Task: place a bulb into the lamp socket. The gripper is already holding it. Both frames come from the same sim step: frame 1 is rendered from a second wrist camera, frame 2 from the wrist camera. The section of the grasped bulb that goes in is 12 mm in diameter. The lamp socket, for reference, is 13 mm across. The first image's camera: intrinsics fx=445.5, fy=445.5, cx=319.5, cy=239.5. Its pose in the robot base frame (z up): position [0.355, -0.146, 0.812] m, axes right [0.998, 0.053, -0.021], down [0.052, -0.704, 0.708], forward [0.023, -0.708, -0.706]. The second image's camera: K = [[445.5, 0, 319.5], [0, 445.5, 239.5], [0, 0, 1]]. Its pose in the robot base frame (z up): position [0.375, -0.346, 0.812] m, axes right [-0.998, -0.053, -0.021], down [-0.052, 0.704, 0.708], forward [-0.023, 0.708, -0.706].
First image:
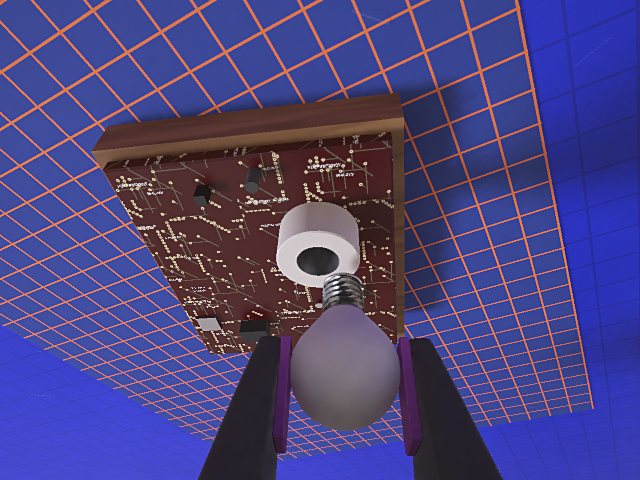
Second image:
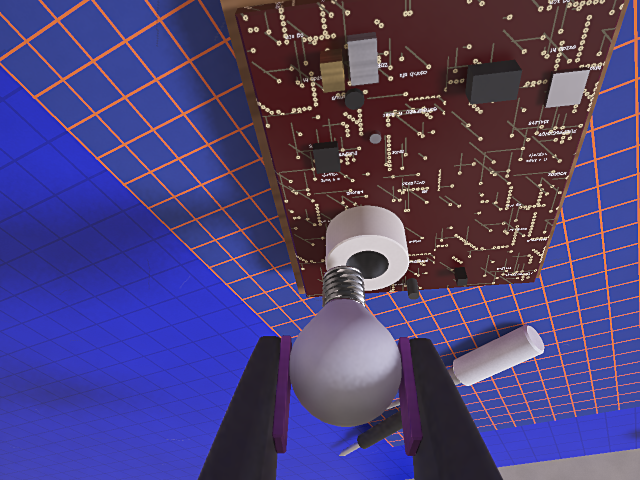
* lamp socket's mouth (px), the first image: [318, 261]
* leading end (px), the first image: [342, 284]
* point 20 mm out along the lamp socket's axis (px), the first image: [316, 317]
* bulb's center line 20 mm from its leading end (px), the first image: [344, 343]
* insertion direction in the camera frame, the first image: [0.02, -0.71, 0.71]
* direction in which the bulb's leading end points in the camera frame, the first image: [0.02, -0.70, 0.72]
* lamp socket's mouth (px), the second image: [367, 265]
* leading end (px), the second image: [343, 277]
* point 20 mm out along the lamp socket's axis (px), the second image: [371, 320]
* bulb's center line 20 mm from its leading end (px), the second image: [344, 338]
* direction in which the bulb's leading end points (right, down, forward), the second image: [0.02, -0.72, 0.70]
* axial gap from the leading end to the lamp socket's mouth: 6.9 mm
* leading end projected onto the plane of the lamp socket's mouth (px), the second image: [342, 260]
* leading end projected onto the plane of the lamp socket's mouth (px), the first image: [342, 267]
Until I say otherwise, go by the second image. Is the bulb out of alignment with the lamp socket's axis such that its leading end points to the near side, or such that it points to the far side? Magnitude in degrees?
1° to the near side
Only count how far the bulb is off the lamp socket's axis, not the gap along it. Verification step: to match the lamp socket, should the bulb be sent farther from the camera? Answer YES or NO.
YES
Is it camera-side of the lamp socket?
Yes.
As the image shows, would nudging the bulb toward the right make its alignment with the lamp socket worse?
No
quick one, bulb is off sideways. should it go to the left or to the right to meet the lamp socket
to the right
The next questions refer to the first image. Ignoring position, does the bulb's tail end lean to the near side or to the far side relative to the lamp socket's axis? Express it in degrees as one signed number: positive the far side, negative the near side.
-1
